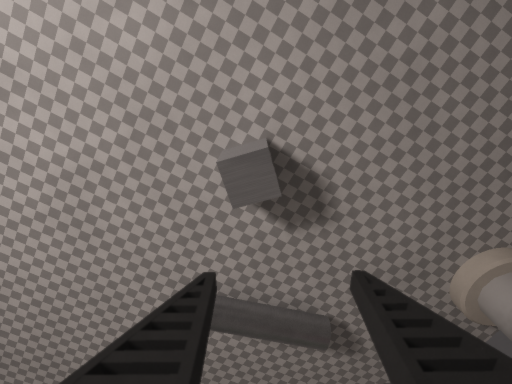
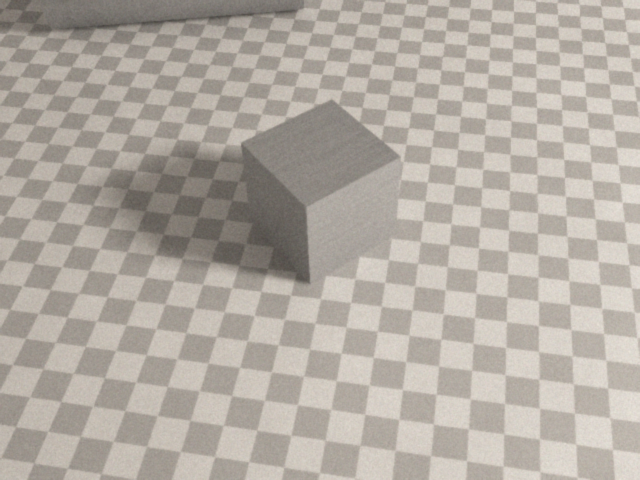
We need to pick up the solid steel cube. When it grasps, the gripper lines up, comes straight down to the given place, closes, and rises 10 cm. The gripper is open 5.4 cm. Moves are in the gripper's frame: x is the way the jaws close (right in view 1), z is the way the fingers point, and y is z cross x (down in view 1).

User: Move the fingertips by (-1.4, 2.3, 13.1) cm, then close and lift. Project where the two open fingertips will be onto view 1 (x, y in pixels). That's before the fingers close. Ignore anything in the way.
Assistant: (222, 204) and (283, 203)

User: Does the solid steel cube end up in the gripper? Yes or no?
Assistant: No

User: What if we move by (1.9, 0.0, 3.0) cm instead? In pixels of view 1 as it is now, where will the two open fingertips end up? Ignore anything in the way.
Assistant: (262, 241) and (369, 240)

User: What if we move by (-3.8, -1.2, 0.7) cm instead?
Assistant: (123, 248) and (254, 246)

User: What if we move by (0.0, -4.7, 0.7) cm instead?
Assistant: (210, 162) and (358, 160)

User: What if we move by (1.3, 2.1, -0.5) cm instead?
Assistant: (249, 330) and (380, 328)

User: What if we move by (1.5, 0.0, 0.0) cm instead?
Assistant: (254, 280) and (388, 279)

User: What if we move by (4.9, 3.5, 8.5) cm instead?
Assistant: (301, 242) and (374, 241)

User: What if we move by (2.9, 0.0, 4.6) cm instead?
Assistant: (279, 226) and (376, 225)
